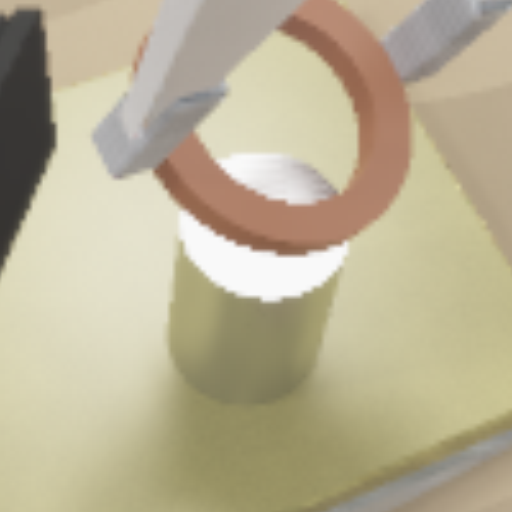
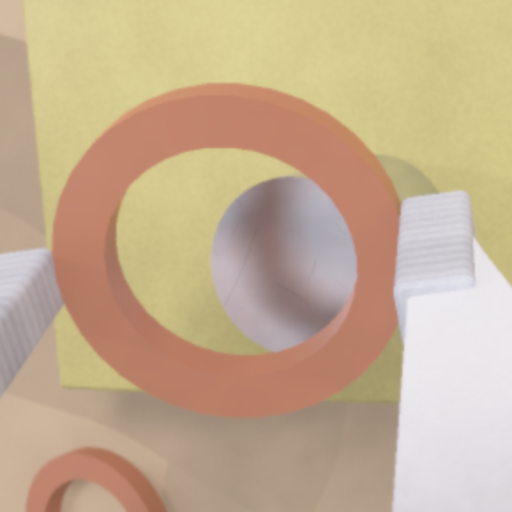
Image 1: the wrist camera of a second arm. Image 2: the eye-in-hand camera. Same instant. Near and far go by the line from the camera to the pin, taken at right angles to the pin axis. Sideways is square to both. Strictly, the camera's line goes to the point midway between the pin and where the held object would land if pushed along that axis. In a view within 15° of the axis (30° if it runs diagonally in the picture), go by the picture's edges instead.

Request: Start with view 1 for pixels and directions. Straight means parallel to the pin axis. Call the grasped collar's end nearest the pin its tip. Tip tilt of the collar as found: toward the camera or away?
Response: As found, the tip is tilted 4° away from the camera.
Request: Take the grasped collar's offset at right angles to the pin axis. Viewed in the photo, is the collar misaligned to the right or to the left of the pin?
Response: Left
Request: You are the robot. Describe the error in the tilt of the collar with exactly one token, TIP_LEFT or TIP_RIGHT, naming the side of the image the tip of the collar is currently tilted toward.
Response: TIP_LEFT
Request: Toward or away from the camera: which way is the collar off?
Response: Away from the camera
